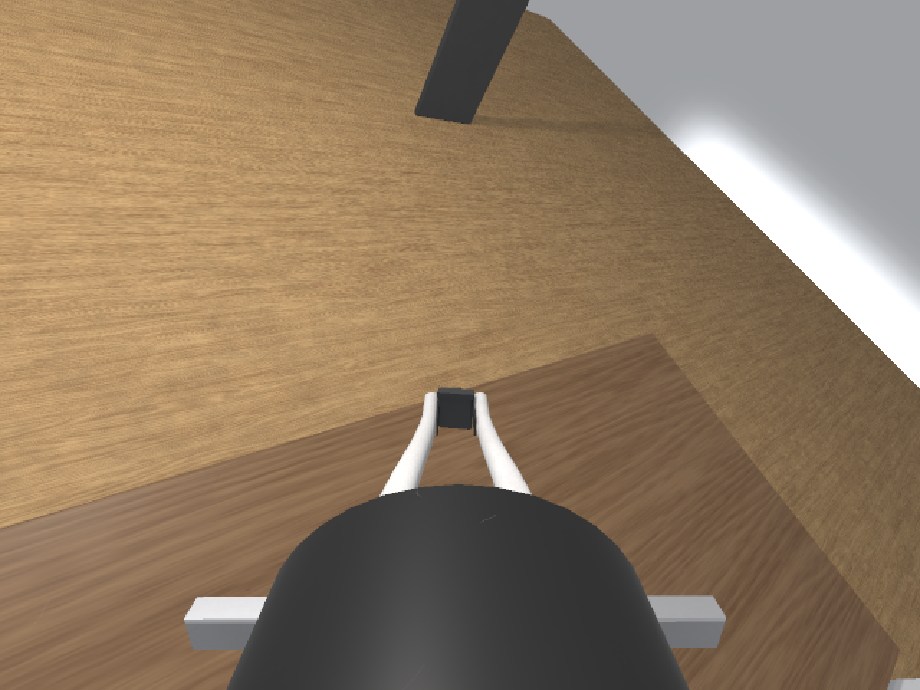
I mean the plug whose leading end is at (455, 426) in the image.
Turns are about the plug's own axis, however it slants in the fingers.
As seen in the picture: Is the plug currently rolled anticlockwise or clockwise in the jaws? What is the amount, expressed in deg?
Clockwise, 8 degrees
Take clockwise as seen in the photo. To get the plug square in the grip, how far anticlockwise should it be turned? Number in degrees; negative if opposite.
8
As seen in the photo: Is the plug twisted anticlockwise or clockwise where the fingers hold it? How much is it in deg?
Clockwise, 8 degrees
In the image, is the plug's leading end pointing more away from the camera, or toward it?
Away
